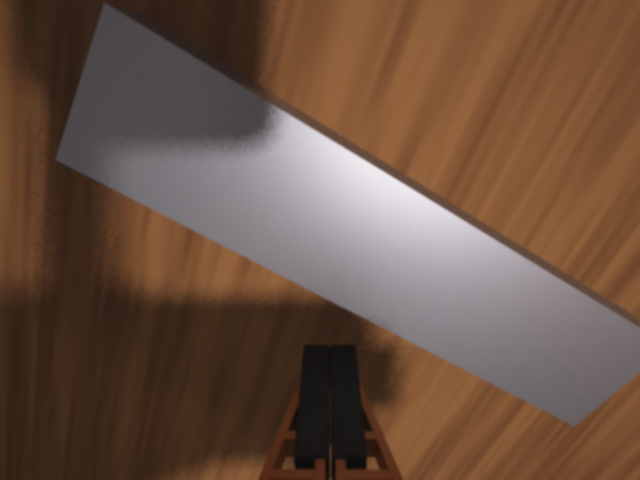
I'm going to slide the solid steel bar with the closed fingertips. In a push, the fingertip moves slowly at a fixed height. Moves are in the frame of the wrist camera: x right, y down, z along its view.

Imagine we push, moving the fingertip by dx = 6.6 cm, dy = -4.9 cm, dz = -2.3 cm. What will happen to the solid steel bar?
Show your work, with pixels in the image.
The push goes from (329, 355) to (615, 175).
In the image, it goes mostly right.
The center of mass is at (387, 247). Projected to the push's height, it's at (388, 251).
The push's line passes below the center of mass.
Pushing right, below the center of mass, turns it counterclockwise.
Answer: It slides, and turns counterclockwise by about 40° (seen from above).
